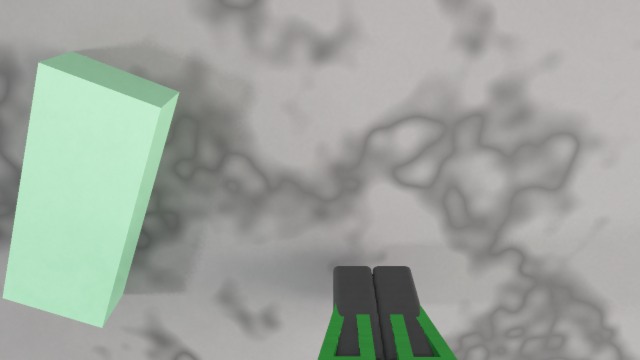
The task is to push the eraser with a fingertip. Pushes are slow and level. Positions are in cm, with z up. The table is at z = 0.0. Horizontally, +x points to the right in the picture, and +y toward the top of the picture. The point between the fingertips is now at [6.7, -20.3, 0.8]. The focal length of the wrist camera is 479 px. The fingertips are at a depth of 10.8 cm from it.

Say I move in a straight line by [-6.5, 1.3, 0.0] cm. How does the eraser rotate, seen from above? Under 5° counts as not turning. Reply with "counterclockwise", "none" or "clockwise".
clockwise
